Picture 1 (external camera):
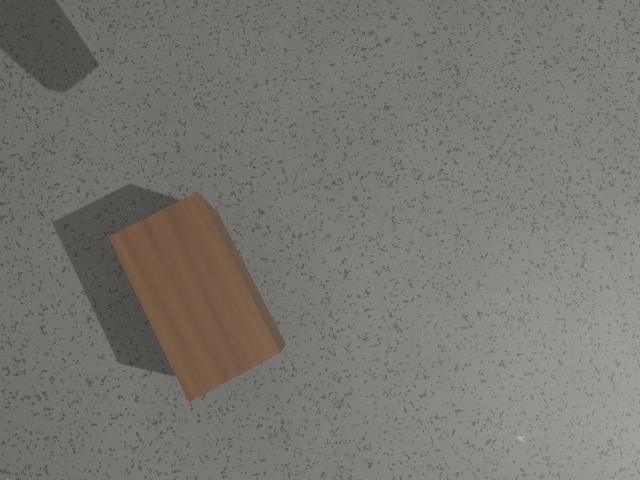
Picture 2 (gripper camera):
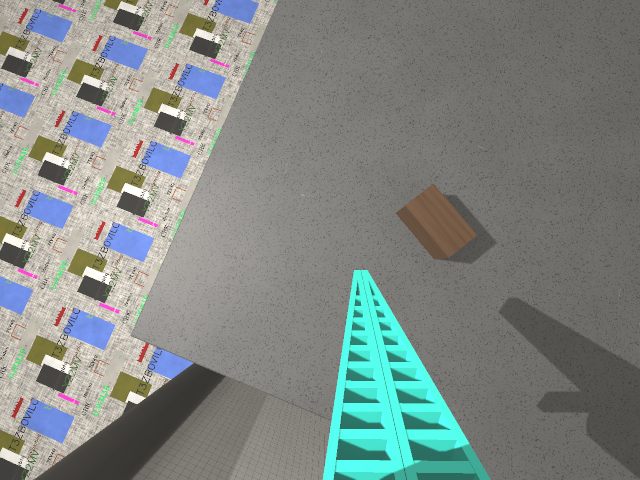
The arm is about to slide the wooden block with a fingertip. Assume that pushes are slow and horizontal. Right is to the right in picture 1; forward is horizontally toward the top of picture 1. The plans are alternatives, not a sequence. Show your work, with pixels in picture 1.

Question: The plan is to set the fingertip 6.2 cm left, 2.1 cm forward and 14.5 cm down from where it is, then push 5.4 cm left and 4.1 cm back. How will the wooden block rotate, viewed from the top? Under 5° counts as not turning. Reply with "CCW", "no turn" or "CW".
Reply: Center of mass: (204, 295)
Path: (307, 155) to (171, 253)
Looking along the push, its line passes 2.2 cm right of the center of mass.
Pushing on the right turns it counterclockwise.
Answer: CCW

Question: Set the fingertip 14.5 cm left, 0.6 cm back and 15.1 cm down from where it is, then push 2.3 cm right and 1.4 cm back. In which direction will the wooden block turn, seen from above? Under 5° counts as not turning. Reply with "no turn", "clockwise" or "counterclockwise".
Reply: Center of mass: (204, 295)
Path: (106, 222) to (160, 255)
Looking along the push, its line passes 0.3 cm left of the center of mass.
That leaves almost no lever to turn it.
Answer: no turn

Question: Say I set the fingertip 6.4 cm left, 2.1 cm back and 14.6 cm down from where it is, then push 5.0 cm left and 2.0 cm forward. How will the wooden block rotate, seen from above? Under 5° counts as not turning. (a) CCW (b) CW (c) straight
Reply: Center of mass: (204, 295)
Path: (302, 257) to (179, 208)
Looking along the push, its line passes 2.8 cm right of the center of mass.
Pushing on the right turns it counterclockwise.
Answer: a

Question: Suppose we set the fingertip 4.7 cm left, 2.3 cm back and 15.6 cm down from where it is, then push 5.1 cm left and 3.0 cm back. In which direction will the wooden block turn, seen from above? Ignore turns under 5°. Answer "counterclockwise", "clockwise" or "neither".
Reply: Center of mass: (204, 295)
Path: (342, 264) to (219, 337)
Looking along the push, its line passes 1.6 cm left of the center of mass.
Pushing on the left turns it clockwise.
Answer: clockwise

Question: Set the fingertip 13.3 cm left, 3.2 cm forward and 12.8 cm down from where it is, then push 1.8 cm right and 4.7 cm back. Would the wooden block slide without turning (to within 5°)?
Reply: Center of mass: (204, 295)
Path: (120, 113) to (163, 235)
Looking along the push, its line passes 0.4 cm right of the center of mass.
That leaves almost no lever to turn it.
Answer: Yes

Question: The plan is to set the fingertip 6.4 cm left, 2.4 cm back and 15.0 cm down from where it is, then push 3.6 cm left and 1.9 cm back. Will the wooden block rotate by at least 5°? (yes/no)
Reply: Center of mass: (204, 295)
Path: (302, 266) to (211, 314)
Looking along the push, its line passes 0.7 cm left of the center of mass.
Pushing on the left turns it clockwise.
Answer: yes
